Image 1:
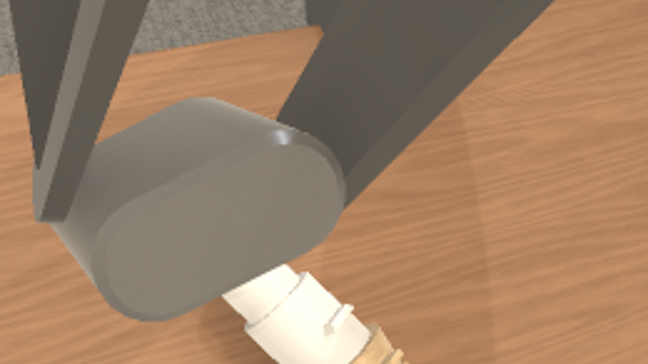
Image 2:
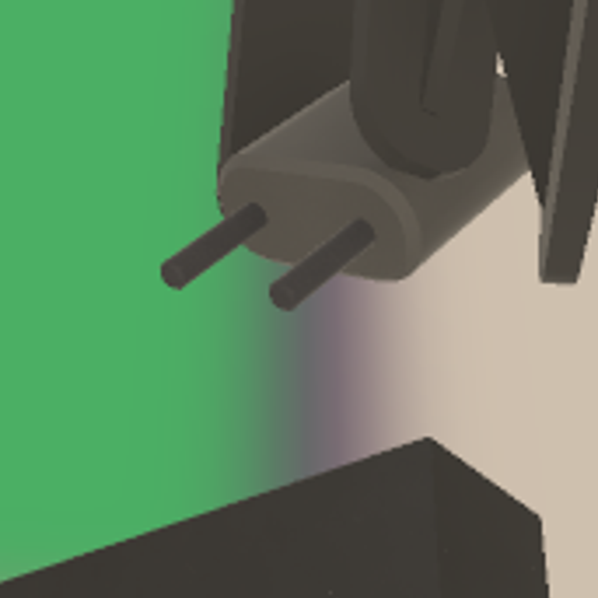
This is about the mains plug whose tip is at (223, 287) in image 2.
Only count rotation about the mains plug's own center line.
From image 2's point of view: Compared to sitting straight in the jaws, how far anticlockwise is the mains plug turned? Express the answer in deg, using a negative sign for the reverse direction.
-31
